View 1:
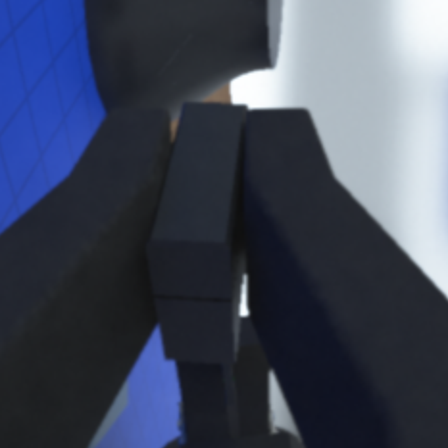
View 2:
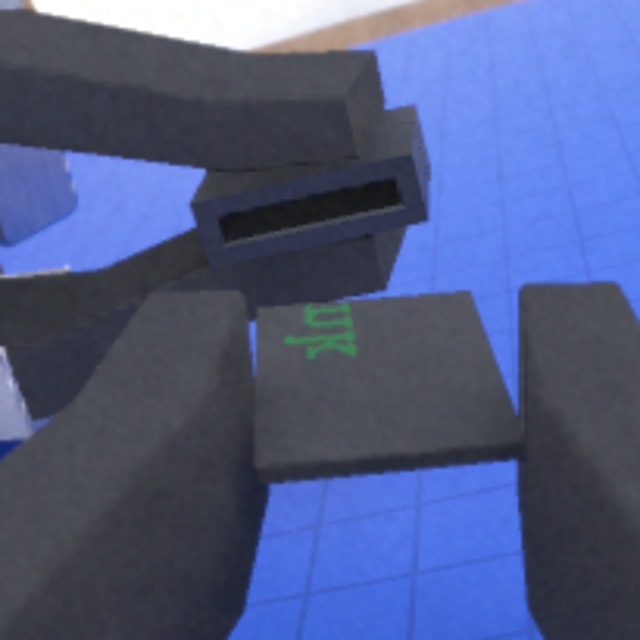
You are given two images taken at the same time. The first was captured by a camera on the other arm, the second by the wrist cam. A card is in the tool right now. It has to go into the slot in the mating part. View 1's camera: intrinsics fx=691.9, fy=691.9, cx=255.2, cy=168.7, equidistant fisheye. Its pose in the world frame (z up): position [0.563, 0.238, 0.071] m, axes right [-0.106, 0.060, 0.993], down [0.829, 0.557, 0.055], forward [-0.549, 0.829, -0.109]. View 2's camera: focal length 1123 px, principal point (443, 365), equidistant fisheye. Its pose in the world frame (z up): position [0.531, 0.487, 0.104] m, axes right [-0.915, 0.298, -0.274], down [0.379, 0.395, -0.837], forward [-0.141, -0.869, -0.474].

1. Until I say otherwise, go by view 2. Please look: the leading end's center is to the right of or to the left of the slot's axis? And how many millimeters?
right, 9.3 mm
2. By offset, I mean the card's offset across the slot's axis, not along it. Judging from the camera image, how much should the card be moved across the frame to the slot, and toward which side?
9.3 mm toward the left
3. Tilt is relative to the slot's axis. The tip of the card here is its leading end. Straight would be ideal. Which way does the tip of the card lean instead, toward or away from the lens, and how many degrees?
Away from the lens, 3.6°
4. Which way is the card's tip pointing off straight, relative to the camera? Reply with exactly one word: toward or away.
away
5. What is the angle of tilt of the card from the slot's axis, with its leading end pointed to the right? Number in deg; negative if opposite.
-7.2
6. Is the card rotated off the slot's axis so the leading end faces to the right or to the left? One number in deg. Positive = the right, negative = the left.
-7.2
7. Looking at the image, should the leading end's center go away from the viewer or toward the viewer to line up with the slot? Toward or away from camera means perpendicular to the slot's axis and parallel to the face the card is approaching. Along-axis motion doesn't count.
away
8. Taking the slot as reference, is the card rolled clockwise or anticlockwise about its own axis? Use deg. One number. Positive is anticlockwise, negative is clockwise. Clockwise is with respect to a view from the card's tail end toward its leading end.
-11.1
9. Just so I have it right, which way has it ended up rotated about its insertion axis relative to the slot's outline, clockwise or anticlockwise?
Clockwise
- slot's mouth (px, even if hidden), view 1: (211, 281)
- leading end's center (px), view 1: (225, 352)
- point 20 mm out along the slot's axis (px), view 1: (217, 355)
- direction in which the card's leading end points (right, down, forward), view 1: [-0.02, -0.69, -0.72]
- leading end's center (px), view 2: (364, 306)
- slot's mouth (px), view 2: (307, 212)
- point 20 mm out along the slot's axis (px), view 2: (290, 274)
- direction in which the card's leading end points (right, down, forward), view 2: [-0.14, -0.48, 0.87]
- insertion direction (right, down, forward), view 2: [0.00, -0.51, 0.86]
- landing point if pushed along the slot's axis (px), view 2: (379, 197)
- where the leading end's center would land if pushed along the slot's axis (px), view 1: (217, 237)
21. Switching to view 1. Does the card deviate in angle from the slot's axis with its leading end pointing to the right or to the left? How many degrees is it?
left, 1.3 deg
